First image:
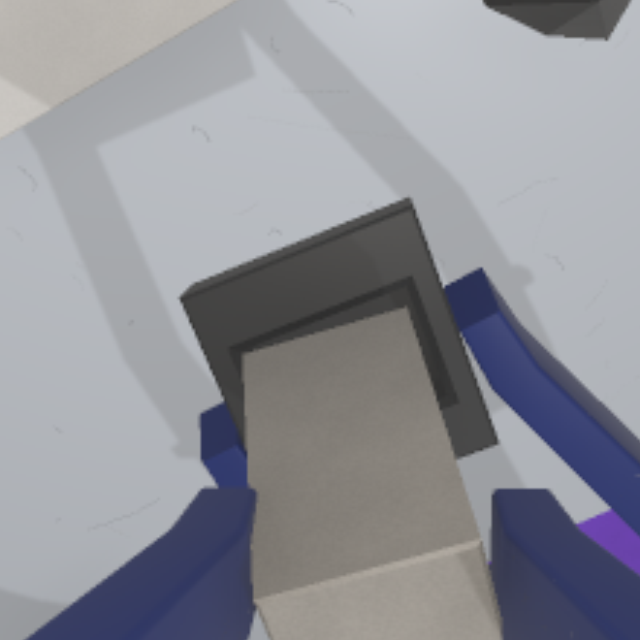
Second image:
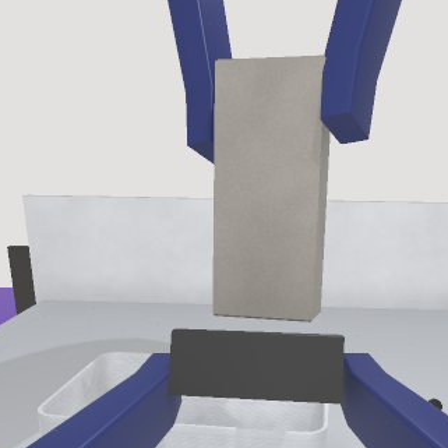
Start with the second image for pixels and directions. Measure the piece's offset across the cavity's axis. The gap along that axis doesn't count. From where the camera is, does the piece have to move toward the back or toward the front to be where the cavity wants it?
front
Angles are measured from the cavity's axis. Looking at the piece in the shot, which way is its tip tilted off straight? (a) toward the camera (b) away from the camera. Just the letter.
b
